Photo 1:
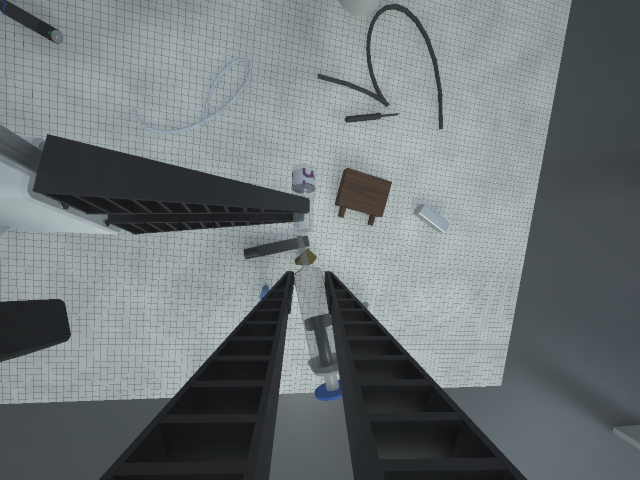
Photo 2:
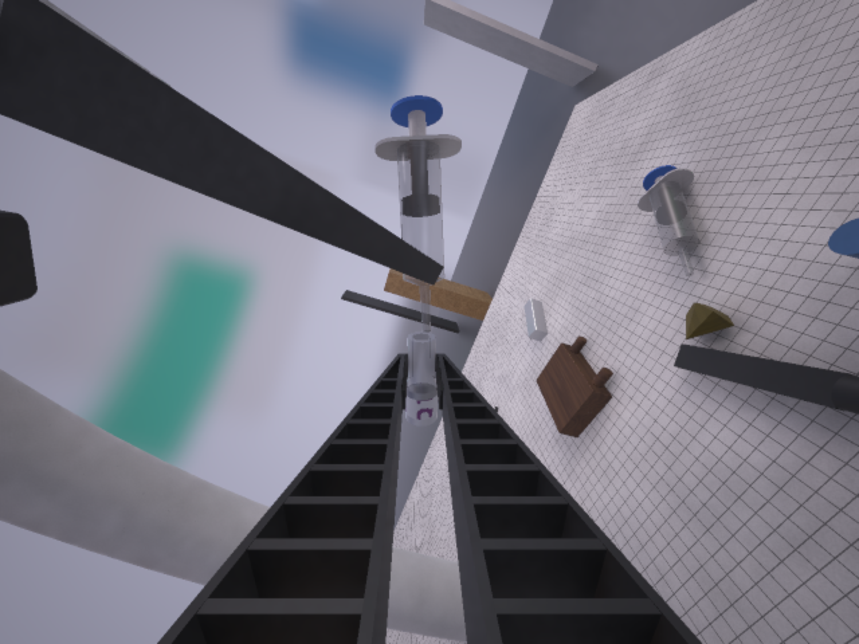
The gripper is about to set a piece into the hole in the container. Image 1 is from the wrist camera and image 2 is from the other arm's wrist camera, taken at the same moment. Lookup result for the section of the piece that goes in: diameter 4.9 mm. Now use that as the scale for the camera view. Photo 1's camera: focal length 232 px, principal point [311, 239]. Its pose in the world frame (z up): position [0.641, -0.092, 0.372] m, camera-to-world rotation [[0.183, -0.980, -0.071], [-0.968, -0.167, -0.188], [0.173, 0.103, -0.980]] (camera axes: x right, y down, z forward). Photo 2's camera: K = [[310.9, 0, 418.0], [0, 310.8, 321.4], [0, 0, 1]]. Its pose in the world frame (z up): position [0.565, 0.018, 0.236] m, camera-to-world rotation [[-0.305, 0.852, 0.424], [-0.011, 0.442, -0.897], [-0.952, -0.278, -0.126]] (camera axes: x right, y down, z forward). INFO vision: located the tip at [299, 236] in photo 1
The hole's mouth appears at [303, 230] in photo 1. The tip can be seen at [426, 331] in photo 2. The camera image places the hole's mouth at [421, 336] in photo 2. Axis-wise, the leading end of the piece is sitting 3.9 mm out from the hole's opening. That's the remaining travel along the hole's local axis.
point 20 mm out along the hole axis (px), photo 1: [303, 258]
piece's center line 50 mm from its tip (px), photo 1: [315, 309]
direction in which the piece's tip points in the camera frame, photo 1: [-0.22, -0.95, 0.20]
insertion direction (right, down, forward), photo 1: [0.00, -0.98, 0.21]
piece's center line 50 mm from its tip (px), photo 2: [421, 224]
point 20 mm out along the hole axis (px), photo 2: [421, 297]
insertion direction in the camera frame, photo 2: [0.00, 0.94, 0.33]
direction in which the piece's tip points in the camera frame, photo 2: [0.05, 0.99, 0.11]
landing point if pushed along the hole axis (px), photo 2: [426, 339]
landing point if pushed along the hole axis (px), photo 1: [299, 230]

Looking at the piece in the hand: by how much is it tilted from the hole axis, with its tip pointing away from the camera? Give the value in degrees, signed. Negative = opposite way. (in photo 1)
+1

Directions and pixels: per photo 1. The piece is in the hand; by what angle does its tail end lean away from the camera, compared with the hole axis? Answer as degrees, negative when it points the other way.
-1

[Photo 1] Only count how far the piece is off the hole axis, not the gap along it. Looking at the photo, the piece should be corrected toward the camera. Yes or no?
Yes

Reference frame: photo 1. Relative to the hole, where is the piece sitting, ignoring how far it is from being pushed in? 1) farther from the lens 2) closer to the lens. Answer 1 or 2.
1

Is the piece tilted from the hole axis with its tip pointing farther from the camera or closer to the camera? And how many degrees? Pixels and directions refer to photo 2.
closer, 13°

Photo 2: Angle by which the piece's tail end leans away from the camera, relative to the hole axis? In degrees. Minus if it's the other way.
+13
